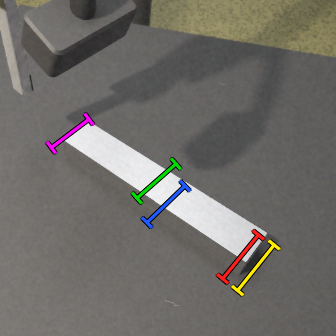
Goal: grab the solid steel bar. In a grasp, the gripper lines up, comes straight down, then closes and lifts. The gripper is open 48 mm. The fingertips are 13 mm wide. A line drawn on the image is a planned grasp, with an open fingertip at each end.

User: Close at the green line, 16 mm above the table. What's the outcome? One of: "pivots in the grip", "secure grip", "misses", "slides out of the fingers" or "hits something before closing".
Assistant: secure grip
